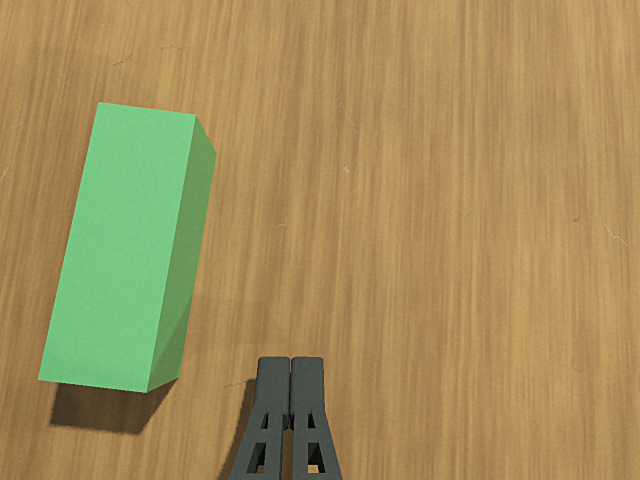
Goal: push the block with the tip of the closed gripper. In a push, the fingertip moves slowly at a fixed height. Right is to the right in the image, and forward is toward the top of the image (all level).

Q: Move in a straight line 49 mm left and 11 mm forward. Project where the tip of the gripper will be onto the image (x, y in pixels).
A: (116, 325)

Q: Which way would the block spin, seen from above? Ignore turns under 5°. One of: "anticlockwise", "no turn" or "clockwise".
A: clockwise
